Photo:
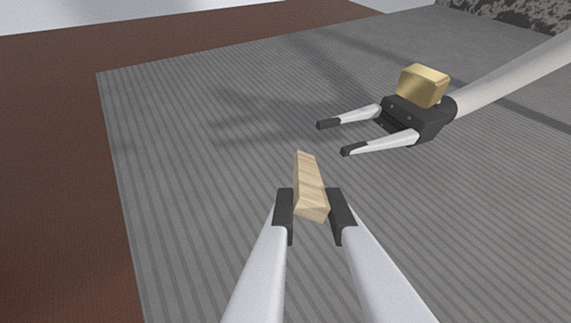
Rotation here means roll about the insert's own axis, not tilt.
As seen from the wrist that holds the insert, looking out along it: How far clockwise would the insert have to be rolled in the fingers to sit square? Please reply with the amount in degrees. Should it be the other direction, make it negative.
-22

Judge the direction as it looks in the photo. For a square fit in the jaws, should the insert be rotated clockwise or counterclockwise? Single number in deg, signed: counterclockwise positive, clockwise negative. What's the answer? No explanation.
22

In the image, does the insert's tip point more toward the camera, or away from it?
Away

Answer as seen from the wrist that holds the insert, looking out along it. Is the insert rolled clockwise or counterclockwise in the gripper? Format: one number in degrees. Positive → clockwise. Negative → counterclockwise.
22

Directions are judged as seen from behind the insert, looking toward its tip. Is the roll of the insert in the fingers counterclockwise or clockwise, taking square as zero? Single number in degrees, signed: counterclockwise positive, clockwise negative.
-22
